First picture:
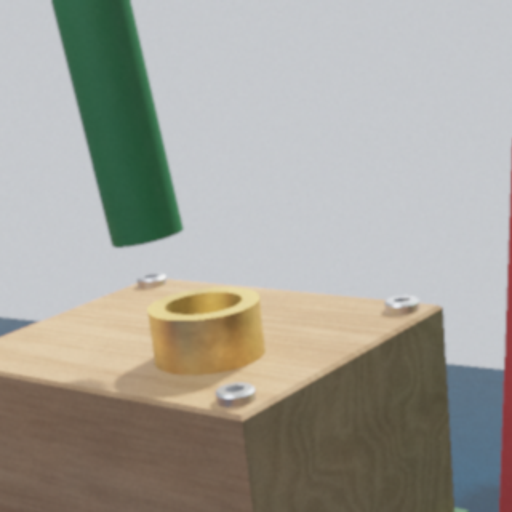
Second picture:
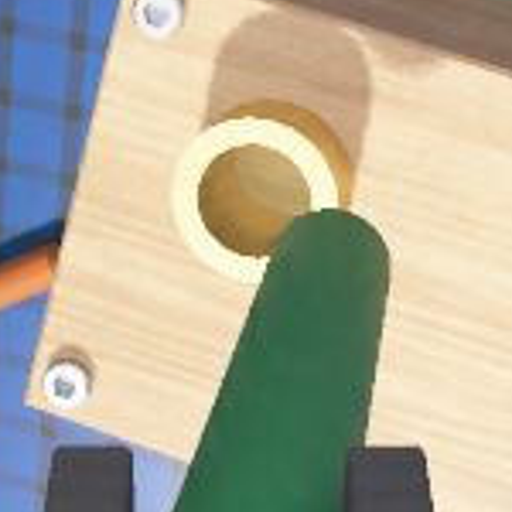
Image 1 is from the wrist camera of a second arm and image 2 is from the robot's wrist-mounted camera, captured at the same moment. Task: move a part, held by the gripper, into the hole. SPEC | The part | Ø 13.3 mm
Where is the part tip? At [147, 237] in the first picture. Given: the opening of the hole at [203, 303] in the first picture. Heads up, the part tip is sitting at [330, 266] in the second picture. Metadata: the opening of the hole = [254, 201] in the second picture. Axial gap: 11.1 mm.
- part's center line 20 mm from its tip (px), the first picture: [121, 126]
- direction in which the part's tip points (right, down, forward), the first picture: [0.22, 0.93, 0.28]
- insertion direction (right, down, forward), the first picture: [0.12, 0.94, 0.33]
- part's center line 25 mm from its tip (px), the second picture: [309, 348]
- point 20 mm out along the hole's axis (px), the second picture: [209, 253]
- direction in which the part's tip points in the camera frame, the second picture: [0.13, -0.22, 0.97]
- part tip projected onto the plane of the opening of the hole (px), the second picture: [349, 237]
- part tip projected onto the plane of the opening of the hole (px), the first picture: [155, 296]
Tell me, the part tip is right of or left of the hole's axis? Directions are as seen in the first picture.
left
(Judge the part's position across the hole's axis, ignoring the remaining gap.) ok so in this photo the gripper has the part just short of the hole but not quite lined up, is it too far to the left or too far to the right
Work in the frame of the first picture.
too far to the left
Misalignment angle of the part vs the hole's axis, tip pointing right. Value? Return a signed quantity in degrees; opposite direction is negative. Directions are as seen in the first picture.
6
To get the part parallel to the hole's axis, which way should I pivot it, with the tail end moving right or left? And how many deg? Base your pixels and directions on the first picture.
6° right
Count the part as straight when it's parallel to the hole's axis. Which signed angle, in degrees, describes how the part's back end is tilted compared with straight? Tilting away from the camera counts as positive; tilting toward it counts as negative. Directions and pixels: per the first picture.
+3°
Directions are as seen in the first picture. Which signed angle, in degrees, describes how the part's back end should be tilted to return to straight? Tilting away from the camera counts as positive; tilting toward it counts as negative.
-3°
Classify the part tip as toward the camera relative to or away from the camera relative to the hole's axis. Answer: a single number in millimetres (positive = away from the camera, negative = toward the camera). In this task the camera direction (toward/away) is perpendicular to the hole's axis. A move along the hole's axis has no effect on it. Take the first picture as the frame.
8.4
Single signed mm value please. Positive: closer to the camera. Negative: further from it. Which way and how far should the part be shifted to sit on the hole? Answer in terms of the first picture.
8.4
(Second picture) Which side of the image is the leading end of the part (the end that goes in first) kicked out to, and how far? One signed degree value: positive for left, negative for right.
6°
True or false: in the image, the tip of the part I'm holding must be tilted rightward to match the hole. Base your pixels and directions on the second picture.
True
